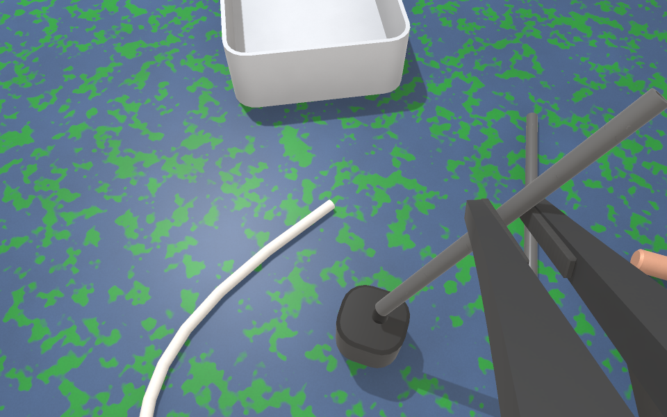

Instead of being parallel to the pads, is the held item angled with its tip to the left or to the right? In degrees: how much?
left, 32 degrees
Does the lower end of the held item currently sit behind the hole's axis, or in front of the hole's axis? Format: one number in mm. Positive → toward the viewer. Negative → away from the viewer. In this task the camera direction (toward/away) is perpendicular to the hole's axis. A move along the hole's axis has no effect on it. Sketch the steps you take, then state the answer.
Tip at [381, 309], hole at [379, 315]
Gap along the axis ≈ 7.0 mm
Pushed straight in, it lands at [379, 314]
Its miss has a component of 1.4 px away from the viewer
Scale that way ≈ 2.21 px/mm
Offset = 1.4 / 2.21 = 0.6 mm
Final answer: -0.6
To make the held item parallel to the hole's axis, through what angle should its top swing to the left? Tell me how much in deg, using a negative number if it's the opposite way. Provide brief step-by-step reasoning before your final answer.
Tip at [381, 309]
50 mm back along its center line: [464, 246]
If it were straight, that would be at [394, 260]
The difference has a component of 66.0 px to the right
At about 2.95 px/mm, that's 66.0 / 2.95 = 22.4 mm
Its top leans asin(22.4 / 50) = 27° that way, so its tip points to the left
Final answer: 27
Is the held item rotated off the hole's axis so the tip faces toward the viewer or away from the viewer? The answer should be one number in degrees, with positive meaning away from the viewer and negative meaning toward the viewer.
-22
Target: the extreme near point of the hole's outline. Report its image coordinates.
[377, 323]
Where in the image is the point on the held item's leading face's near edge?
[380, 315]
